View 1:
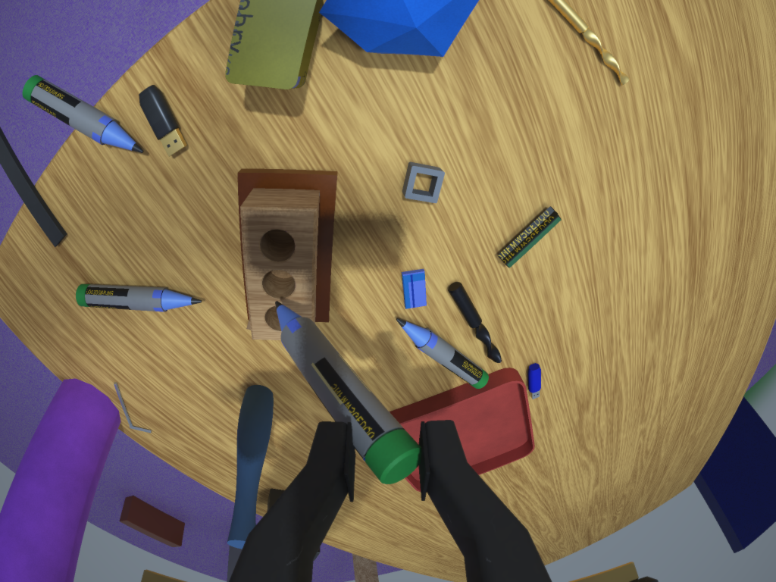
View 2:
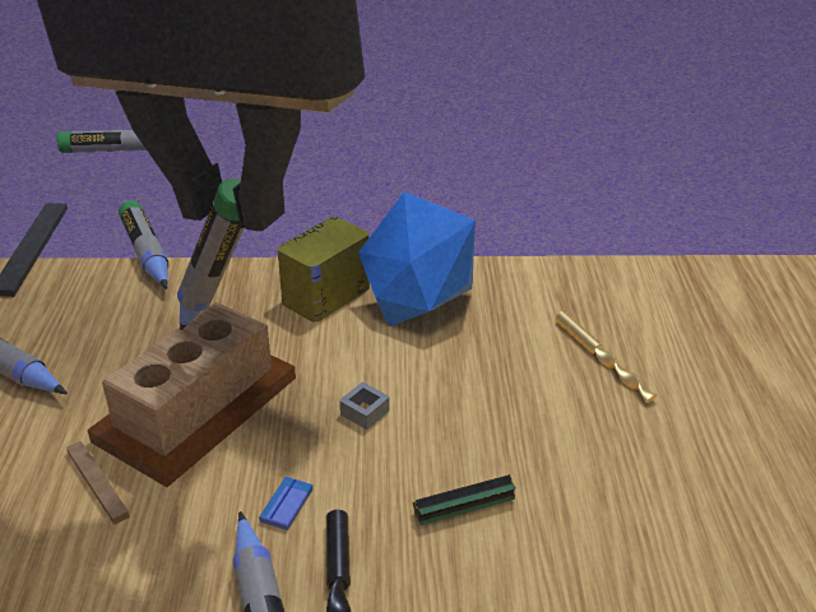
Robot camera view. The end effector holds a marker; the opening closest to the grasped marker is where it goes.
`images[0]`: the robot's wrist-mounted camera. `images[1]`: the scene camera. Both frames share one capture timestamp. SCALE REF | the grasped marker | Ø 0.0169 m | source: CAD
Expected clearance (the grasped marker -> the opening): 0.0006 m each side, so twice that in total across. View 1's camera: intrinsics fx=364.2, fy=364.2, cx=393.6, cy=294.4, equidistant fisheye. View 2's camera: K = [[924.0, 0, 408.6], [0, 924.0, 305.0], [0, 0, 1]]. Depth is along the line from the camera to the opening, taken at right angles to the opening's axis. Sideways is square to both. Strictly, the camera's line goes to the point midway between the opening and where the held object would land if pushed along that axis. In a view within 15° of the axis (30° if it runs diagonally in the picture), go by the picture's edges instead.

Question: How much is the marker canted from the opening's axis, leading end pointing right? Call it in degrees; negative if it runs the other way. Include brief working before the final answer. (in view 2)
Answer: Leading end at x=181, y=328
50 mm back along its center line: x=206, y=269
If it were straight, that would be at x=166, y=246
The difference has a component of 34.1 px right
At about 2.16 px/mm, that's 34.1 / 2.16 = 15.8 mm
Its back end leans asin(15.8 / 50) = 18° that way, so its leading end points left
=> -18

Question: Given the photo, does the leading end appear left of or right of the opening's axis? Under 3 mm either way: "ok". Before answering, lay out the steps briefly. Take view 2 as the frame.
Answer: Leading end at x=181, y=328, opening at x=184, y=351
Gap along the axis ≈ 15.6 mm
Pushed straight in, it lands at x=185, y=352
Its miss has a component of 0.5 px right
Scale that way ≈ 1.98 px/mm
Offset = 0.5 / 1.98 = 0.3 mm
=> ok

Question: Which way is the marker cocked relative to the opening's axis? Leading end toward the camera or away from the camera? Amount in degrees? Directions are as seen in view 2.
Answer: away, 21 degrees
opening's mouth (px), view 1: x=278, y=285
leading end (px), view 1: x=276, y=302
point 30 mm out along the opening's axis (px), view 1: x=270, y=319
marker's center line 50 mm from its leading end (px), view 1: x=320, y=364
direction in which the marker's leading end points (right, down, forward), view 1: [-0.58, -0.47, 0.66]
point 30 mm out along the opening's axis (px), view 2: x=176, y=305
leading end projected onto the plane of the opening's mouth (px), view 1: x=280, y=285
